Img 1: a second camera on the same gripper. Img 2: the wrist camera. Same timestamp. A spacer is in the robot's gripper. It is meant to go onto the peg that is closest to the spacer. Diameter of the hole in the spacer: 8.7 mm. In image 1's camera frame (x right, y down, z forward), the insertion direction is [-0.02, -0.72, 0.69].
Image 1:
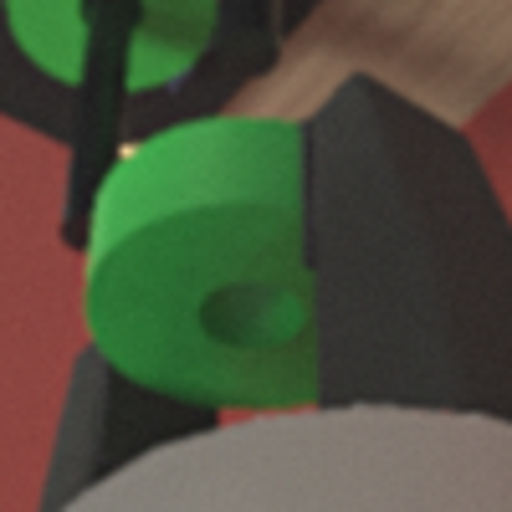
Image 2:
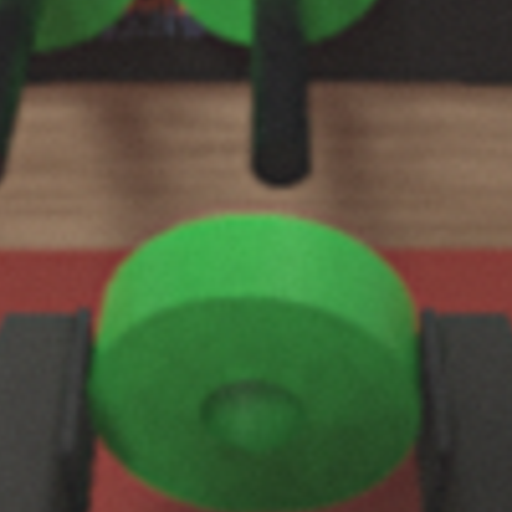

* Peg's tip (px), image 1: (248, 55)
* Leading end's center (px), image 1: (252, 229)
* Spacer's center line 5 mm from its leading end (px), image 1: (251, 273)
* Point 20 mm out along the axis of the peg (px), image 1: (251, 199)
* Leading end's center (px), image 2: (259, 331)
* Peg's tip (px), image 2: (281, 165)
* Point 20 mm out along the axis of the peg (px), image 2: (284, 311)
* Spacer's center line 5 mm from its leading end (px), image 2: (256, 374)
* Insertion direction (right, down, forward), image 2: [0.00, -0.73, 0.69]
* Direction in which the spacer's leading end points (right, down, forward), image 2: [0.06, -0.73, 0.68]
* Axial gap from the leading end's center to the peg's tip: 0.0208 m
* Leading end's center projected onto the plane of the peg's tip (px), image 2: (259, 178)
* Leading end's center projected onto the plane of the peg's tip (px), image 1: (249, 77)
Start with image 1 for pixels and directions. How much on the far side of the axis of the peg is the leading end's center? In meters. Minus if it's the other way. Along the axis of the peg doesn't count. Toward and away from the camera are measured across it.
0.0027
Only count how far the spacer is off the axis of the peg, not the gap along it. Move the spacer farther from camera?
No
